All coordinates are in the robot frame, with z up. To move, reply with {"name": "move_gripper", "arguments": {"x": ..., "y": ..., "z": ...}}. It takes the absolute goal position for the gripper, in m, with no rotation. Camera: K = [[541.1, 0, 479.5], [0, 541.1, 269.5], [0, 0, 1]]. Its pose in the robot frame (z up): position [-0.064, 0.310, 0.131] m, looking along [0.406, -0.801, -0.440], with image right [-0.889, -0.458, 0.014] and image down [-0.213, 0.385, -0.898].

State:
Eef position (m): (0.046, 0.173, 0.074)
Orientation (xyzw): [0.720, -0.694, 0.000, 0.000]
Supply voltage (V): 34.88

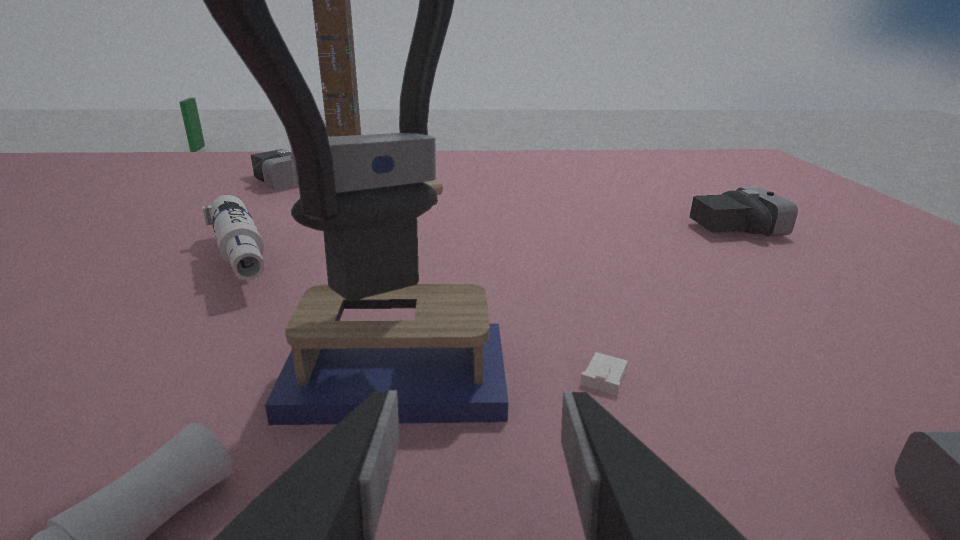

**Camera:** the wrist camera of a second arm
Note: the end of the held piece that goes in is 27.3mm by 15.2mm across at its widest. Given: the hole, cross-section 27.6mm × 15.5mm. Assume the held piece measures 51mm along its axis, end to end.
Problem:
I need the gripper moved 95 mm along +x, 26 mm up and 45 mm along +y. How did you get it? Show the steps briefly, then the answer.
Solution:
Now at (0.046, 0.173, 0.074)
Move by (0.095, 0.045, 0.026)
x: 0.046 + 0.095 = 0.141
y: 0.173 + 0.045 = 0.218
z: 0.074 + 0.026 = 0.100
So: {"name": "move_gripper", "arguments": {"x": 0.141, "y": 0.218, "z": 0.100}}

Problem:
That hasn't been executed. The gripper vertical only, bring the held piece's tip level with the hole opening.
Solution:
{"name": "move_gripper", "arguments": {"x": 0.046, "y": 0.173, "z": 0.064}}
